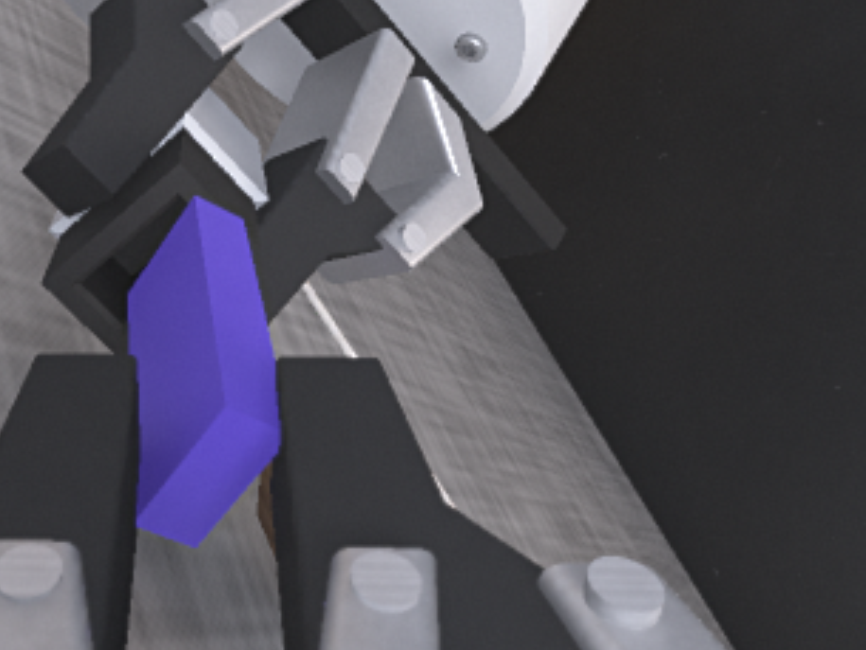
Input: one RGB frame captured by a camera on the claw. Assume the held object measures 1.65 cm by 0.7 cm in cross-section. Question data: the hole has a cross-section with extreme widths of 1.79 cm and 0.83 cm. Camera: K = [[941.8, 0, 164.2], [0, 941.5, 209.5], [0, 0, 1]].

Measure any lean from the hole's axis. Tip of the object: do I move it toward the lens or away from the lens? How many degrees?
Away from the lens, 9.4°
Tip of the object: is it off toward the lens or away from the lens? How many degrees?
Toward the lens, 9.4°
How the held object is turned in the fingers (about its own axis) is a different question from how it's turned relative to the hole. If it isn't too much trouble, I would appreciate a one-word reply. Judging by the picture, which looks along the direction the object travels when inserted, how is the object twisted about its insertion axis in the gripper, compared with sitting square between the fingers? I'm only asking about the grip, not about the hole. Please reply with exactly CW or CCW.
CW
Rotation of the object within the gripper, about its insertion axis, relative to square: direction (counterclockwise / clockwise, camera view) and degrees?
clockwise, 31.4°
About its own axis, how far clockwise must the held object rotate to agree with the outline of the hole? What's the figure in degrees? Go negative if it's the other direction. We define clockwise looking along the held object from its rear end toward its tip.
16.9
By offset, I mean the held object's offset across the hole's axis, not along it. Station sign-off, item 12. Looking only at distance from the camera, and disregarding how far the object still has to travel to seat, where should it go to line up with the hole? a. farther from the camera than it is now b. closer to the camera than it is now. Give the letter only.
a
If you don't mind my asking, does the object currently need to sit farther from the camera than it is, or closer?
farther
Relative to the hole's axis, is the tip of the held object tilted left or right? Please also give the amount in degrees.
6.1° left
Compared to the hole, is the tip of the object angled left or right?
Left.
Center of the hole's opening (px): [149, 266]
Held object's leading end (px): [184, 257]
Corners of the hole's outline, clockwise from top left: [79, 285], [177, 201], [221, 246], [122, 327]
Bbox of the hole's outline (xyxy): [79, 201, 221, 327]
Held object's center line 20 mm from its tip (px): [196, 359]
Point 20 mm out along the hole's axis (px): [138, 337]
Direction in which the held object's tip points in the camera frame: [-0.04, -0.50, 0.86]
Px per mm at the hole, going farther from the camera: 6.9
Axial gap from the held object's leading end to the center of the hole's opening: 5 mm
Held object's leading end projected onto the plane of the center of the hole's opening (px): [185, 243]
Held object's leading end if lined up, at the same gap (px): [147, 281]
